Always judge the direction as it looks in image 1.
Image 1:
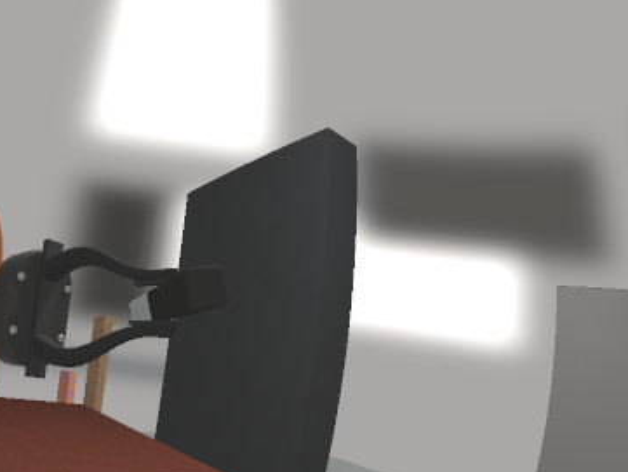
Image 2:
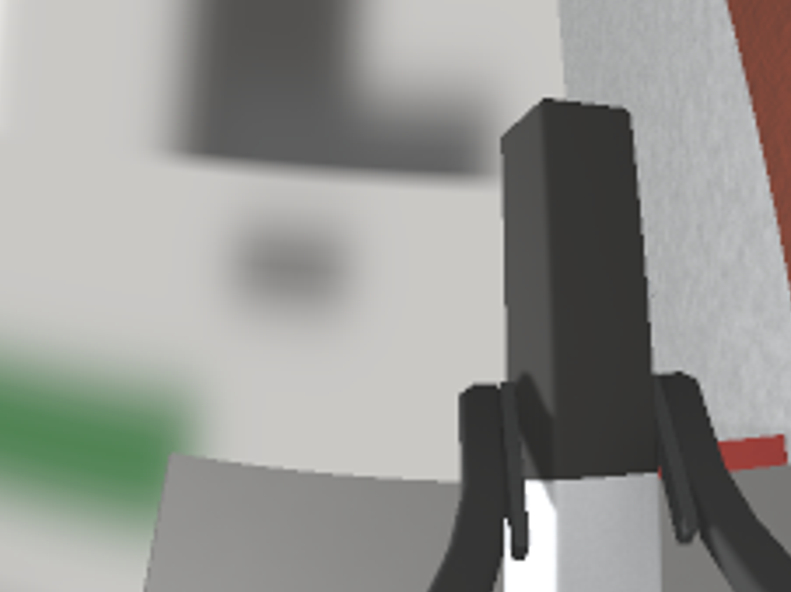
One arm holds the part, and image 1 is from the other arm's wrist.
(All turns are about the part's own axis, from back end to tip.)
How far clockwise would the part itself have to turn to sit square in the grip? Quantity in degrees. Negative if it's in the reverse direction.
+18

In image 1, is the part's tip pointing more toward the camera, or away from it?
Toward

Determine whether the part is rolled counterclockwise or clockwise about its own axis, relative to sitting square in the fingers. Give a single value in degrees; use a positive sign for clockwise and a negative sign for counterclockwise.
-18
